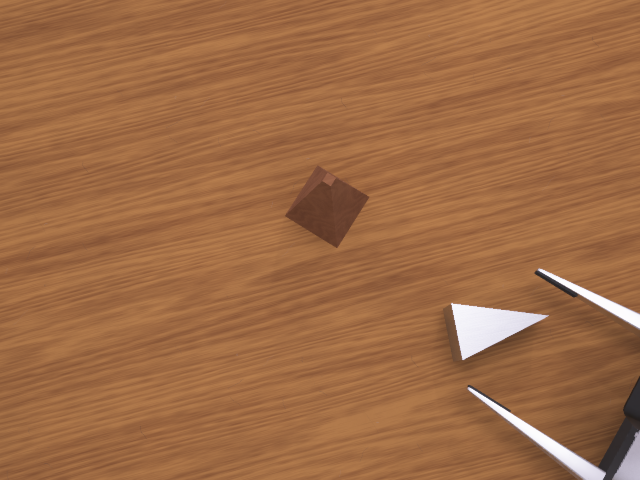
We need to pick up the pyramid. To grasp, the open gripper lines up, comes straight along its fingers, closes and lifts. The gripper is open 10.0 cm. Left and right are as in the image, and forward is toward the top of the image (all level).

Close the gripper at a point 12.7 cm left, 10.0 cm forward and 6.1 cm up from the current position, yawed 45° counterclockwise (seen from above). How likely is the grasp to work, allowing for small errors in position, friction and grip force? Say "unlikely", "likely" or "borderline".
unlikely
